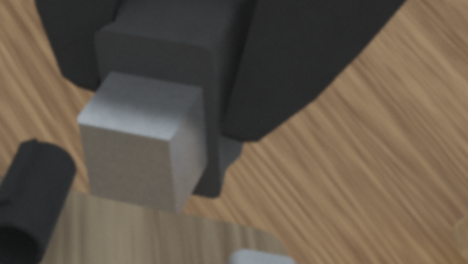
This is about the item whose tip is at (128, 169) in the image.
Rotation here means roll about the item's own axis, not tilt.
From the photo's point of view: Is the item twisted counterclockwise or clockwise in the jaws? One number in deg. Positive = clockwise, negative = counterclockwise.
-12

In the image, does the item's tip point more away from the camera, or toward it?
Toward

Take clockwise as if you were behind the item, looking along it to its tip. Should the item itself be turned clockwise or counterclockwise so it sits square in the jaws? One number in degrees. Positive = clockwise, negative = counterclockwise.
-12
